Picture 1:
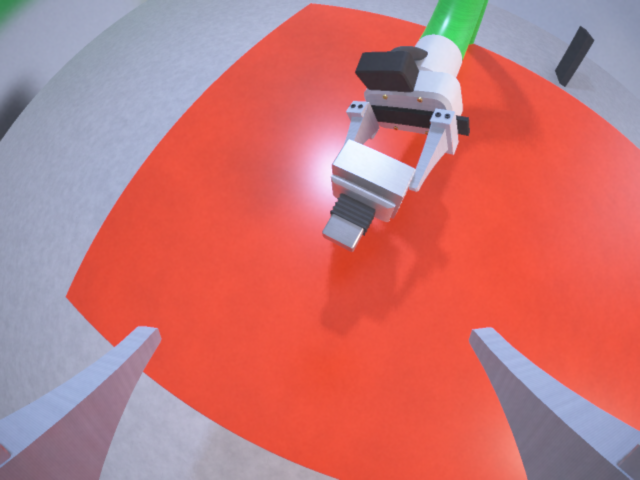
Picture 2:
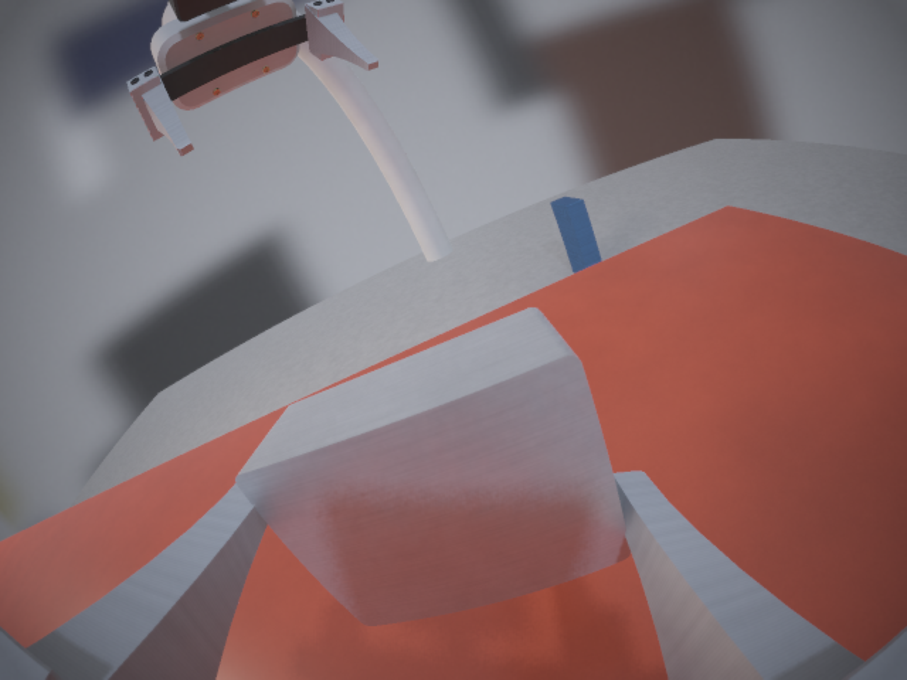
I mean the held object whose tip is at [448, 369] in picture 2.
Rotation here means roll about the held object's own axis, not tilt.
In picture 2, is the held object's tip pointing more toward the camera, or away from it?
away
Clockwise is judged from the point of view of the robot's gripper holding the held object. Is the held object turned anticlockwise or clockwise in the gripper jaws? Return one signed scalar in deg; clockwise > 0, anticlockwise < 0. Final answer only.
-23.1
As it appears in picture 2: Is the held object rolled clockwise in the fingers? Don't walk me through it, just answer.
no
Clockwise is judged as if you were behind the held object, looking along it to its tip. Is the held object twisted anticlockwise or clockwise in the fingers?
anticlockwise
